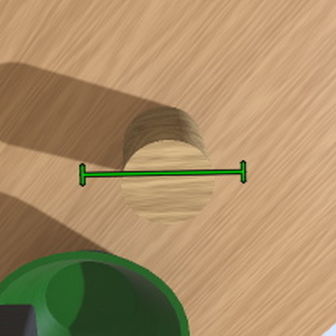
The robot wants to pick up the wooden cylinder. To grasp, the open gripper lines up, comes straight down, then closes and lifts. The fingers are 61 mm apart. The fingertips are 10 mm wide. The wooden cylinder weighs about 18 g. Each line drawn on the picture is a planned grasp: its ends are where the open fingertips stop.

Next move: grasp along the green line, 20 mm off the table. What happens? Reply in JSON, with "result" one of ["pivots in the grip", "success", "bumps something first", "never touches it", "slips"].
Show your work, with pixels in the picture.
Open fingertips: (82, 174) and (243, 171)
Way in: clear.
The fingers overlap it by 16 mm from their tips.
Width at the pads: 32 mm
Once gripped, the pads press on it head-on.
Weight: about 18 g
Center of mass: (165, 162), 4 mm horizontally from the middle of where it's gripped
The pads can hold that.
Answer: {"result": "success"}
